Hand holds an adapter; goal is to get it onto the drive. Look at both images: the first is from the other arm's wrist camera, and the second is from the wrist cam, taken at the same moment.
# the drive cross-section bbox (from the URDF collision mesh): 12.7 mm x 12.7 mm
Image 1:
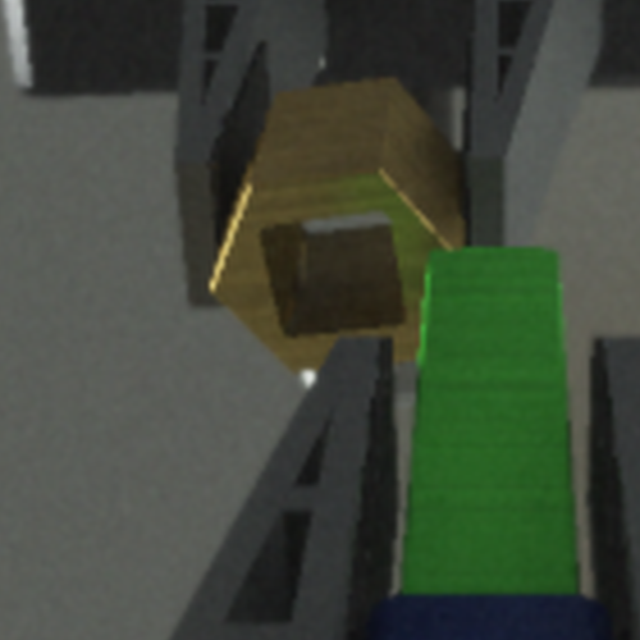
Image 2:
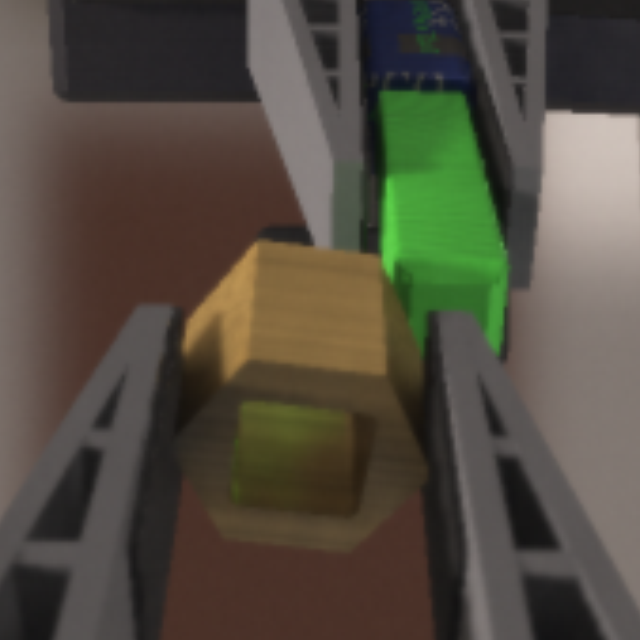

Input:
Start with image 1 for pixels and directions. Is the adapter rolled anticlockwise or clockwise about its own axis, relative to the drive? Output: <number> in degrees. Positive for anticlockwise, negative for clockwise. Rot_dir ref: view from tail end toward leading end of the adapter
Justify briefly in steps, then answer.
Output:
Across its leading end, its midline runs from [216, 290] to [454, 262]
Matched to the drive, that would run from [214, 277] to [455, 276]
So it's rolled about 7° clockwise
=> -7

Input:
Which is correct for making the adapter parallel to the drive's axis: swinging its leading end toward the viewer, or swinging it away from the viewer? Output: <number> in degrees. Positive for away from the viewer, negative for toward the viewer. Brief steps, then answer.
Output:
Leading end at [334, 276]
20 mm back along its center line: [350, 185]
If it were straight, that would be at [350, 194]
The difference has a component of 9.1 px toward the viewer
At about 8.23 px/mm, that's 9.1 / 8.23 = 1.1 mm
Its tail end leans asin(1.1 / 20) = 3° that way, so its leading end points away from the viewer
=> -3
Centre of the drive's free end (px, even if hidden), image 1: [493, 296]
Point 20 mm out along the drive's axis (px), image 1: [494, 211]
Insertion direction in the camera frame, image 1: [0.00, 0.55, -0.83]
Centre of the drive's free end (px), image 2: [449, 318]
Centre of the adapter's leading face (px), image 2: [304, 333]
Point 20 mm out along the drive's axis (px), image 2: [464, 419]
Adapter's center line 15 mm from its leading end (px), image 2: [302, 415]
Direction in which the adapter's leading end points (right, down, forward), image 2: [-0.01, -0.61, 0.79]
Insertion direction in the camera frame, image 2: [-0.01, -0.57, 0.82]
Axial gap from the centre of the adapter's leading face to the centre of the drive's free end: 0.8 mm
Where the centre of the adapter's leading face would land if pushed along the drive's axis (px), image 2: [304, 329]
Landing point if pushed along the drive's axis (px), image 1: [333, 280]
